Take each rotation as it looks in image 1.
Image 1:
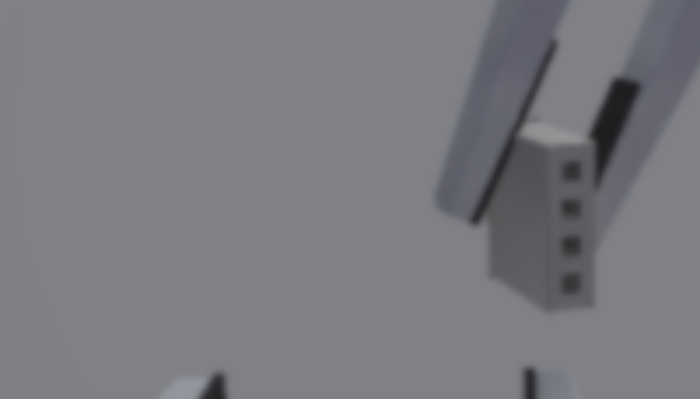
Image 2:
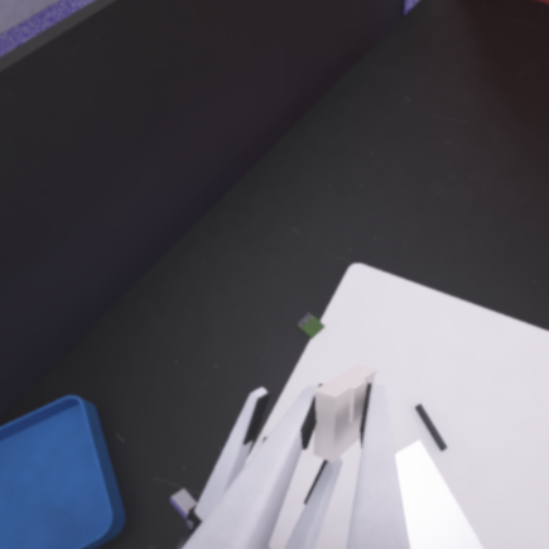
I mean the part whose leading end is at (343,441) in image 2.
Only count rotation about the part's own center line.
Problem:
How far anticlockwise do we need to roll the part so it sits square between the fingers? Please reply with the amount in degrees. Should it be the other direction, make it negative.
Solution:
-26

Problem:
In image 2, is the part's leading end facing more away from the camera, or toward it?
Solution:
Away

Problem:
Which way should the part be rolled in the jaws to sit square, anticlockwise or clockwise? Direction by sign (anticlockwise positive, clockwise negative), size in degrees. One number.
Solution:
-26
